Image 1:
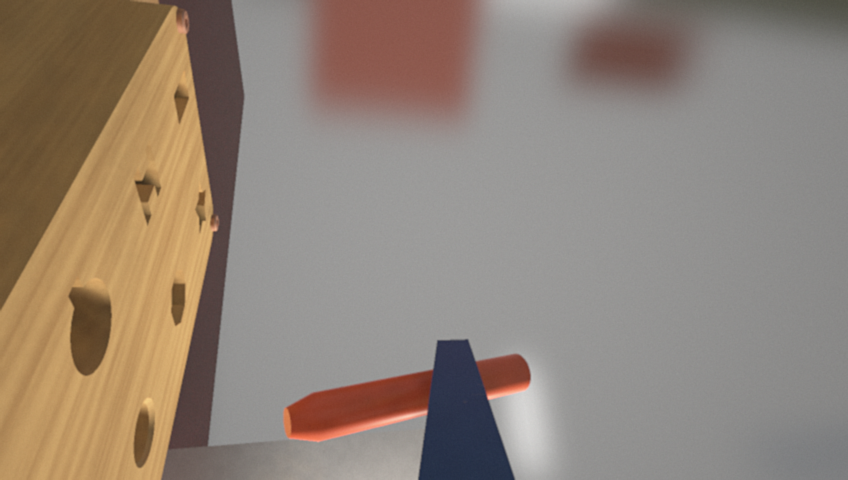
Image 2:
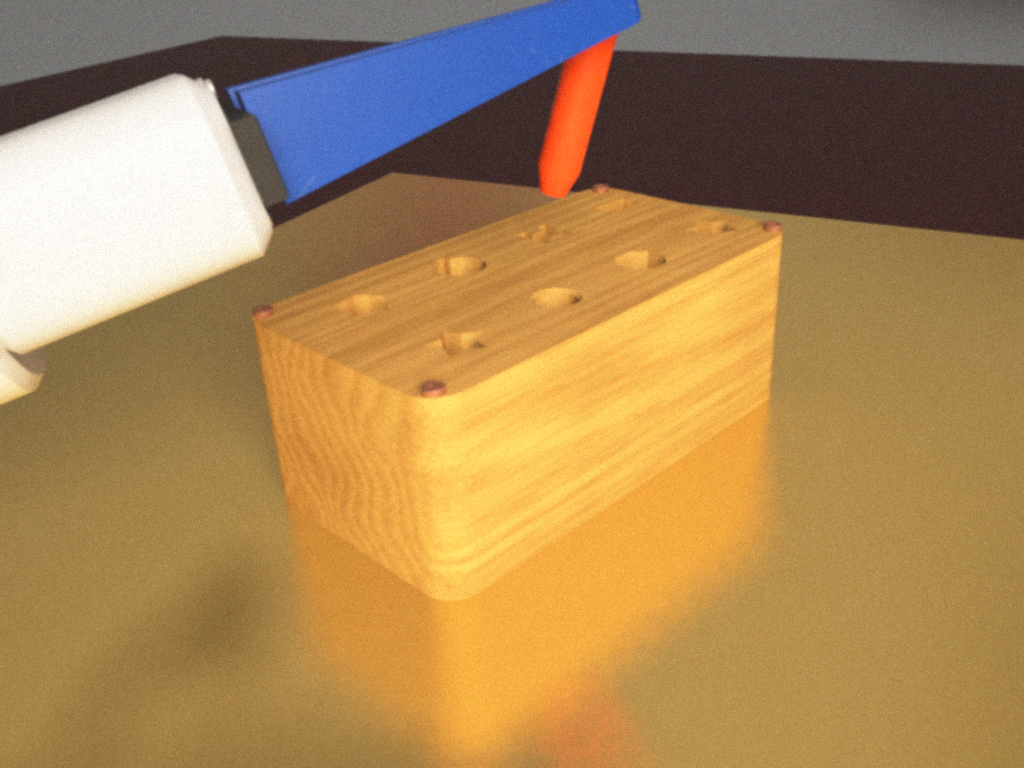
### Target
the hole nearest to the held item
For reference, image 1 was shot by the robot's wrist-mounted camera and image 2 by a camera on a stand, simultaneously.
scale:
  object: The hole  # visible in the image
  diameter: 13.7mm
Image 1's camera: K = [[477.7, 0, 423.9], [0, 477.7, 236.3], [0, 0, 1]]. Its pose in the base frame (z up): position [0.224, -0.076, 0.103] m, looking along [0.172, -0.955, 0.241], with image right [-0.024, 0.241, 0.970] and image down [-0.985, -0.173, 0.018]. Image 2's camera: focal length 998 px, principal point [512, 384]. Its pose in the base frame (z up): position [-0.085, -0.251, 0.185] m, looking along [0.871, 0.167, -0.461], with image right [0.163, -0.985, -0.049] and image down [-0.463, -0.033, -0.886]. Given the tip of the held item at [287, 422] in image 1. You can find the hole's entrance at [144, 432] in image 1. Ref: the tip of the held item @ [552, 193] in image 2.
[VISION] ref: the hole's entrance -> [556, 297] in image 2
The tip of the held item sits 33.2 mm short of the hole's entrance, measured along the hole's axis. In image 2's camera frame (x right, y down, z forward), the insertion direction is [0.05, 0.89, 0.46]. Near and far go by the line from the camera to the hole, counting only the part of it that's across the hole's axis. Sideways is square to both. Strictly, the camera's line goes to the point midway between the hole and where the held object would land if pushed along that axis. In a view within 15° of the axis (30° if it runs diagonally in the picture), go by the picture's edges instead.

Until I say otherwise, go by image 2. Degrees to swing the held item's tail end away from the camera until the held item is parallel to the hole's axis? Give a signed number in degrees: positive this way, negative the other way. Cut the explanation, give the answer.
-3
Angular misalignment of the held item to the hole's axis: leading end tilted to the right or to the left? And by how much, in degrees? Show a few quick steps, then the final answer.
Leading end at [552, 193]
30 mm back along its center line: [579, 91]
If it were straight, that would be at [549, 89]
The difference has a component of 30.1 px to the right
At about 3.56 px/mm, that's 30.1 / 3.56 = 8.5 mm
Its tail end leans asin(8.5 / 30) = 16° that way, so its leading end points to the left
So: Left, 16°
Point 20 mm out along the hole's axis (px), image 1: [232, 425]
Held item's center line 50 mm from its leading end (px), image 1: [448, 387]
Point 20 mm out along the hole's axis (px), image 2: [554, 236]
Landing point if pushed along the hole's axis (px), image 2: [555, 297]
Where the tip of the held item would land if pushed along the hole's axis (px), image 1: [144, 433]
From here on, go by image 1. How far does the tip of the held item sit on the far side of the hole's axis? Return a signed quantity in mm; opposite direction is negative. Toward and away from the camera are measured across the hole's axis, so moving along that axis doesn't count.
-0.3
